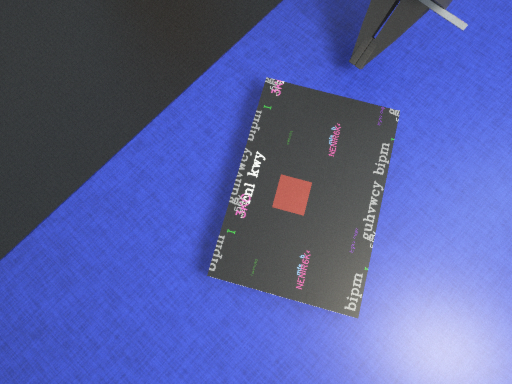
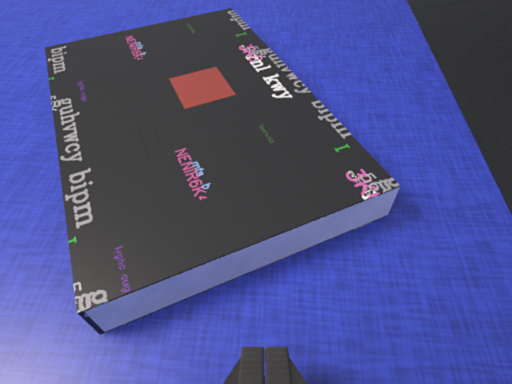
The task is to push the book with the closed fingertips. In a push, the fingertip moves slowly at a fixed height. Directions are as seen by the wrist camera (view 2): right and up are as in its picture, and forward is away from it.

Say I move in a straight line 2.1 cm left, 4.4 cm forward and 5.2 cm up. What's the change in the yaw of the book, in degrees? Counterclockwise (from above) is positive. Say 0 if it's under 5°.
0

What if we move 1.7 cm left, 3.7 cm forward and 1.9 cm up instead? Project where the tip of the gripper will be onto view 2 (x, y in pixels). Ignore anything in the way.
(221, 277)
